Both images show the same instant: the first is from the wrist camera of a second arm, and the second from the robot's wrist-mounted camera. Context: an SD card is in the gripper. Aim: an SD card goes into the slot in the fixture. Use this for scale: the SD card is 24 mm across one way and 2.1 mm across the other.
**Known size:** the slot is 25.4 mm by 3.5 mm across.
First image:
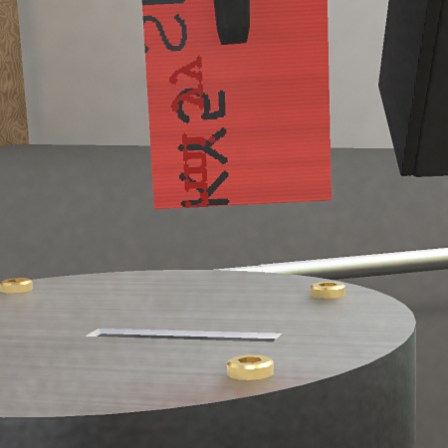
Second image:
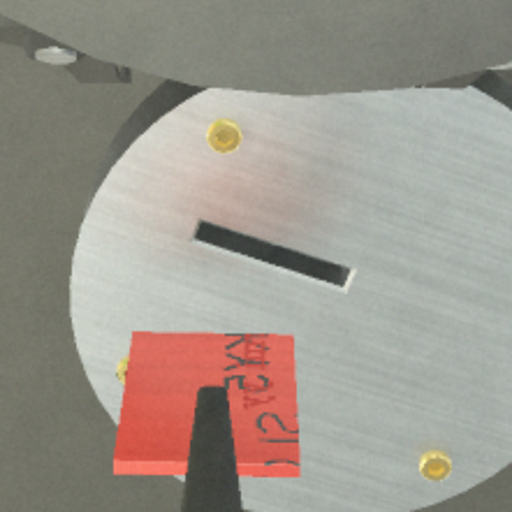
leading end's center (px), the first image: (242, 204)
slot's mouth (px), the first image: (182, 334)
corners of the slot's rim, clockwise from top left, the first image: (90, 335), (100, 329), (276, 334), (269, 340)
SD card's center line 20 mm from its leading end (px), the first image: (236, 52)
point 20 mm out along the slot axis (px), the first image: (173, 186)
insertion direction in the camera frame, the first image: [0.05, 0.97, 0.23]
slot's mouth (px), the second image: (273, 256)
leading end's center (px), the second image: (212, 338)
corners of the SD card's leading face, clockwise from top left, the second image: (132, 330), (293, 333), (293, 345), (132, 342)
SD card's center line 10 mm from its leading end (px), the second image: (211, 375)
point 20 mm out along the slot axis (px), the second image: (275, 321)
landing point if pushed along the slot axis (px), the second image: (215, 283)
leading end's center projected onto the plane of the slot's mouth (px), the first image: (247, 322)

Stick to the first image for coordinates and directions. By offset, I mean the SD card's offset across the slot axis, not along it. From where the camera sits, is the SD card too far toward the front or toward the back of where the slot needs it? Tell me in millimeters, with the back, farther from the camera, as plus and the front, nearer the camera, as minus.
+5.3 mm

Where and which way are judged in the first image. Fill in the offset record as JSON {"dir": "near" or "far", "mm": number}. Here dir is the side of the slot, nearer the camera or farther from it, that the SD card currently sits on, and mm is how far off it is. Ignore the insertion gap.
{"dir": "far", "mm": 5.3}

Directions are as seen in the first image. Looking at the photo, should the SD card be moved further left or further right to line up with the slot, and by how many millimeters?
Further left, 9.0 mm

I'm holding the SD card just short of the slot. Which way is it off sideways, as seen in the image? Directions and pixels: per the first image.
Right.

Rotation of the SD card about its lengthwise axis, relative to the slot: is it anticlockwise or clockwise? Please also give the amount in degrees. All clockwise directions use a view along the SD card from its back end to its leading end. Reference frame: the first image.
anticlockwise, 19.1°

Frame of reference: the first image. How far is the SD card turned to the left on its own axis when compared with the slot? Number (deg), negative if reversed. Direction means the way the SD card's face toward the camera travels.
-19.1

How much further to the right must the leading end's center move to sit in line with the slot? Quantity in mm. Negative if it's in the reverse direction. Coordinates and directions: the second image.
9.2

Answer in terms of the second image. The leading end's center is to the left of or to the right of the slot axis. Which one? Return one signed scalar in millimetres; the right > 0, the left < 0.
-9.2
